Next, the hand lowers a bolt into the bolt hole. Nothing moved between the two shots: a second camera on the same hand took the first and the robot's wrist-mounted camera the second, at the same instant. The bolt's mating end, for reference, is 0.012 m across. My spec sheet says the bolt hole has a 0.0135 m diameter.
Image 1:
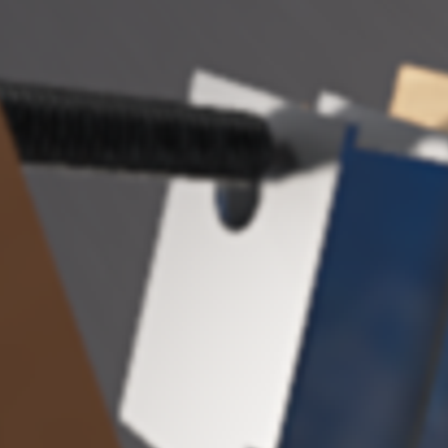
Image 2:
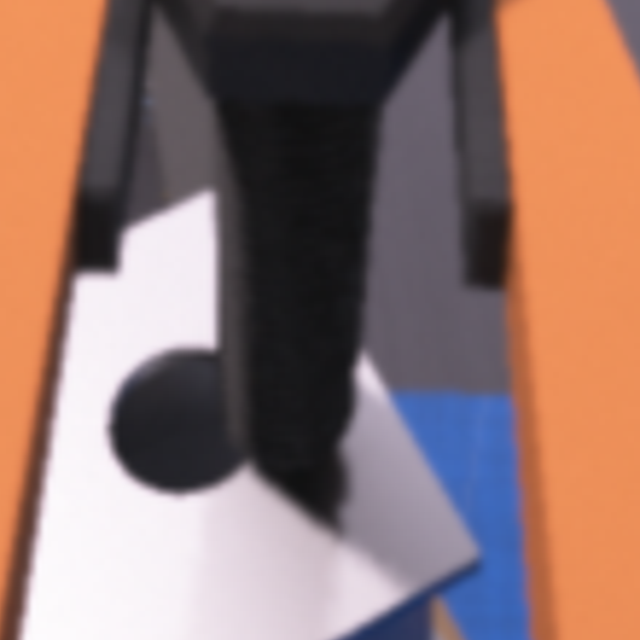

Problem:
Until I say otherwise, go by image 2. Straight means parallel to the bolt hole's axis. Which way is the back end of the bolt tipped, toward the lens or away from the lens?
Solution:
Toward the lens
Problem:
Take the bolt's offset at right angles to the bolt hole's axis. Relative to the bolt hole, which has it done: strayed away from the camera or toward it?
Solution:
toward
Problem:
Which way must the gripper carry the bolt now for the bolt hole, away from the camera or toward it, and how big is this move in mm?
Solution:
Away from the camera, 1.5 mm.
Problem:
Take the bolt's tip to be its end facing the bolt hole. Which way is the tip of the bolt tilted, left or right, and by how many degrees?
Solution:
Left, 3 degrees
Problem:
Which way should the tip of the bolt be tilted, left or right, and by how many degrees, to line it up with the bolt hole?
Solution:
Right, 3 degrees
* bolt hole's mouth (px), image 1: (237, 191)
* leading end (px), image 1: (248, 148)
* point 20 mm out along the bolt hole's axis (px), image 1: (127, 175)
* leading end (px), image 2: (286, 399)
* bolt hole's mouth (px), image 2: (185, 418)
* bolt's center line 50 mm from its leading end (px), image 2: (297, 101)
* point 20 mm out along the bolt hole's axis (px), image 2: (165, 277)
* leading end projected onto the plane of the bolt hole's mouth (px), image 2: (288, 418)
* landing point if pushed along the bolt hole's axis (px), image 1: (263, 150)
